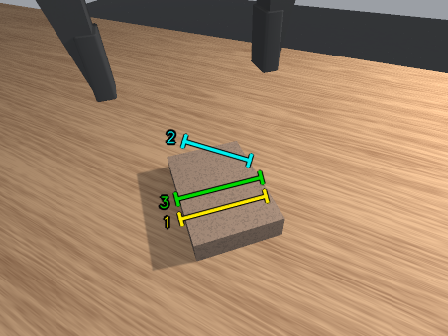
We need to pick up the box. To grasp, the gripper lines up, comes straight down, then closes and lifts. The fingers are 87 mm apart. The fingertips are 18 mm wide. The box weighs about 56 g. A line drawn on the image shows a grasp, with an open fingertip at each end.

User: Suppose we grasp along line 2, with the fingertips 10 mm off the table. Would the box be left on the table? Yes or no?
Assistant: Yes
